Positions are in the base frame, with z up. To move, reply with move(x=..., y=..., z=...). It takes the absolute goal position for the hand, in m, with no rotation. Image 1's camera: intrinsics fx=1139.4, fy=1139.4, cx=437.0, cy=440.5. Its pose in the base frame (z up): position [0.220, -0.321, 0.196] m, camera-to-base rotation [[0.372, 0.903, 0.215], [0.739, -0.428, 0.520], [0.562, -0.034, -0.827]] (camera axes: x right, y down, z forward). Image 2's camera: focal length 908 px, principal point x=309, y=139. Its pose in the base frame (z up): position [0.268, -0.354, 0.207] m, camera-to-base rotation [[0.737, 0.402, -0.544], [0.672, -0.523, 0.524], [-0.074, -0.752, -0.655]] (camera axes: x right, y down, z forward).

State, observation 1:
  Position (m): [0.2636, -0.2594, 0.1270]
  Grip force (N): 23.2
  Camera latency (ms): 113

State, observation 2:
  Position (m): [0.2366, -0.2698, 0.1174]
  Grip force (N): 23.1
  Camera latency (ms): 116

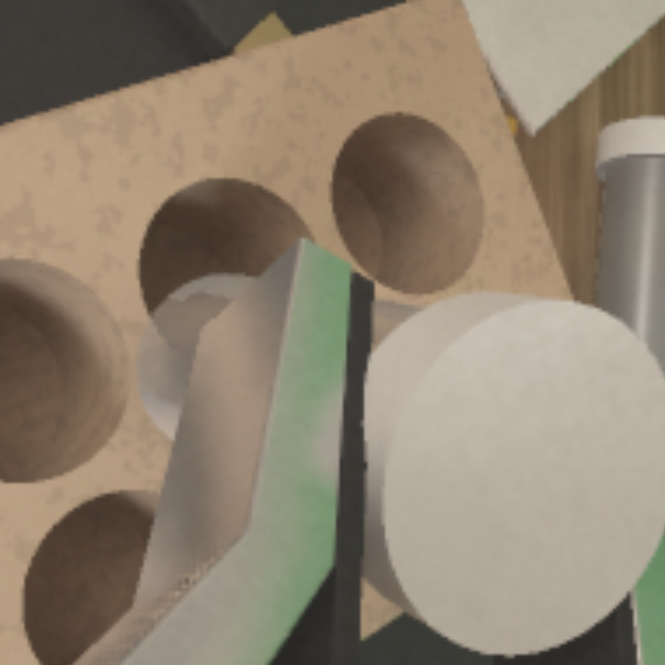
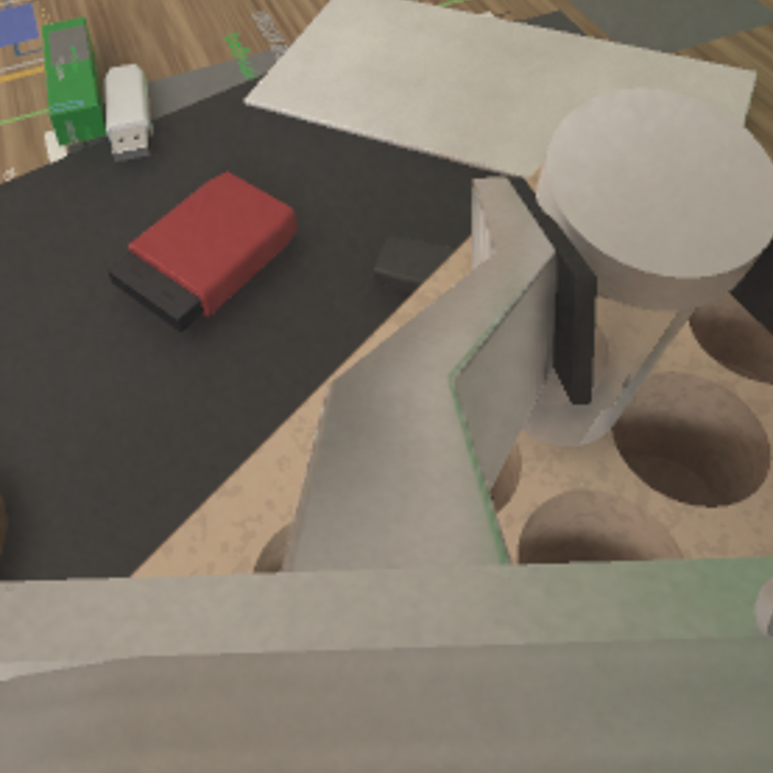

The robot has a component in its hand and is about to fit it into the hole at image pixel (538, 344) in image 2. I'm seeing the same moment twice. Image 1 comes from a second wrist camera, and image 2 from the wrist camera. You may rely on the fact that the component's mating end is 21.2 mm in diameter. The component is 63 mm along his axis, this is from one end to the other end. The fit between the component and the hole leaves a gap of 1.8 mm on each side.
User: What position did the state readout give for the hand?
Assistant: [0.2366, -0.2698, 0.1174]
